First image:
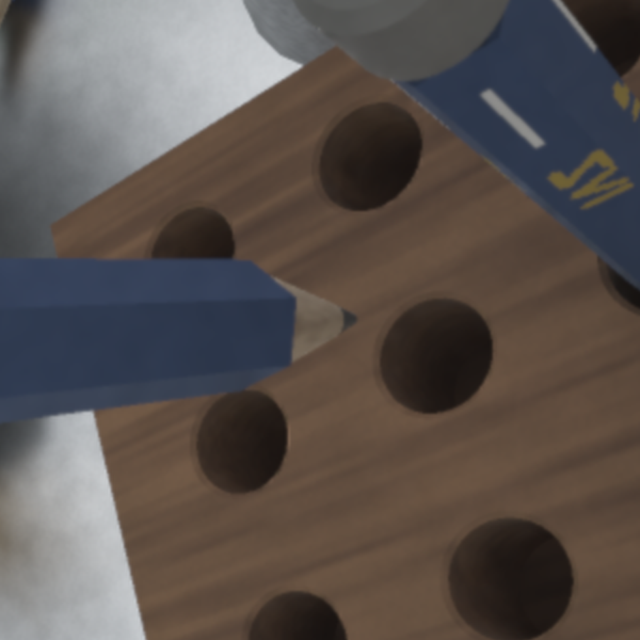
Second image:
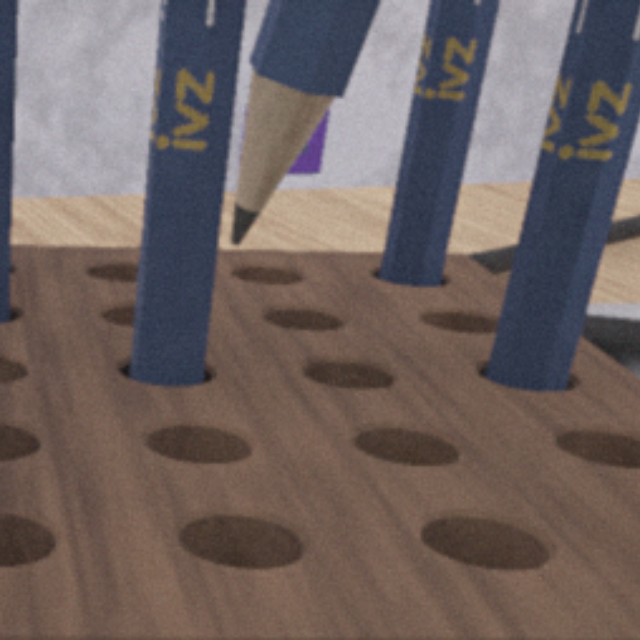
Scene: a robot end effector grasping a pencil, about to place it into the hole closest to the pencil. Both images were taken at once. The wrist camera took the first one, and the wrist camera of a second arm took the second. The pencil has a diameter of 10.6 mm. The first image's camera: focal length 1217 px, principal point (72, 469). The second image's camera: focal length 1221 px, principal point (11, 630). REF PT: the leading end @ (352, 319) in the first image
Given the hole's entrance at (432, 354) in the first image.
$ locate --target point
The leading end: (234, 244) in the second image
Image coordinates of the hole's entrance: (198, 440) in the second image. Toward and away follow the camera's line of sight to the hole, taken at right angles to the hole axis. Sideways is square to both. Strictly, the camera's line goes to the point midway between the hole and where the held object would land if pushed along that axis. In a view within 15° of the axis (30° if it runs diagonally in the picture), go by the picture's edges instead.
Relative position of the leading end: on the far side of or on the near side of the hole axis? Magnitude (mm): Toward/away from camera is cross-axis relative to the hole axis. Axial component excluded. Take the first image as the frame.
2.1 mm to the near side
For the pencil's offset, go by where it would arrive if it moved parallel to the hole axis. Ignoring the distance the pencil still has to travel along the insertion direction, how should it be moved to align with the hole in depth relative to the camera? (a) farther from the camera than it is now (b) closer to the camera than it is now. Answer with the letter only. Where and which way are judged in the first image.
a
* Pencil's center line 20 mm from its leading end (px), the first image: (227, 327)
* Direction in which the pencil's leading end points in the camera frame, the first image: [0.66, -0.12, 0.74]
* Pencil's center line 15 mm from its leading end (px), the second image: (286, 104)
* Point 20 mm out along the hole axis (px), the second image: (218, 269)
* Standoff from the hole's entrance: 22.5 mm
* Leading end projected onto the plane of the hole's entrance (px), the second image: (211, 436)
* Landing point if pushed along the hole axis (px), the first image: (448, 364)
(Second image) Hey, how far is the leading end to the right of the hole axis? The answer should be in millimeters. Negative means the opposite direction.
1.4
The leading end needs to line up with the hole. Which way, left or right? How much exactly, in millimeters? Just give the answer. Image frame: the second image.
1.4 mm left
